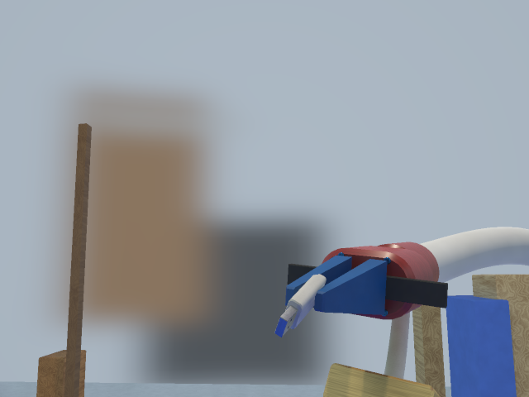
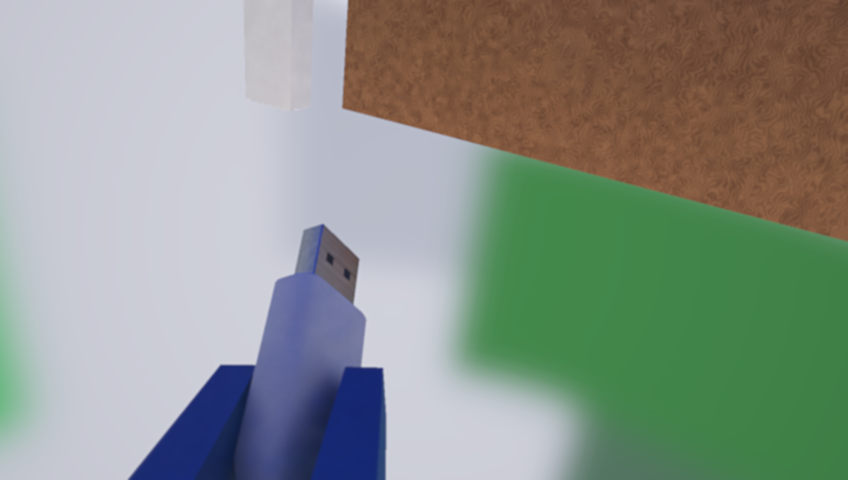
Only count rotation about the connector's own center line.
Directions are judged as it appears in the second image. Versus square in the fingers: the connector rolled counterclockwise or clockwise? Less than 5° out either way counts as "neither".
Counterclockwise

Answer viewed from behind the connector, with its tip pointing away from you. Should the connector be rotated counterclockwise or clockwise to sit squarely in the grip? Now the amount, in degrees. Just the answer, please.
26° clockwise
